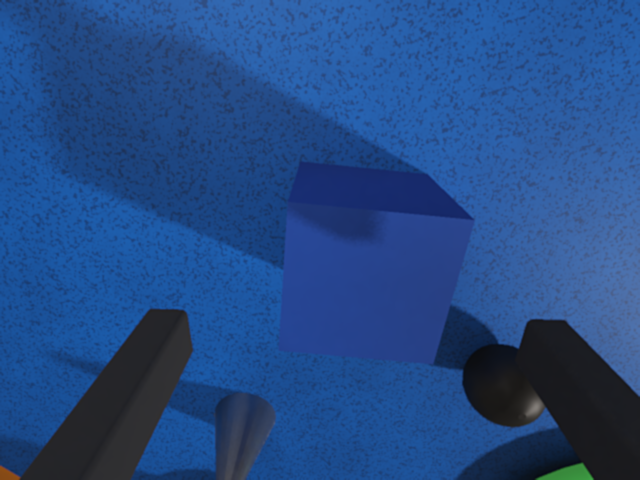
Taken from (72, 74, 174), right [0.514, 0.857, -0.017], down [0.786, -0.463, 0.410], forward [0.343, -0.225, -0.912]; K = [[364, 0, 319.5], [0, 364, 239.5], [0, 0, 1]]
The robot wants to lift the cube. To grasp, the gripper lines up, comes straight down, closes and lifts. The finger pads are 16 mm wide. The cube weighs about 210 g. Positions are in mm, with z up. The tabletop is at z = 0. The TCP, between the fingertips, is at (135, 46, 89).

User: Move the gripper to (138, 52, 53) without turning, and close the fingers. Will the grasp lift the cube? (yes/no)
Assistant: yes
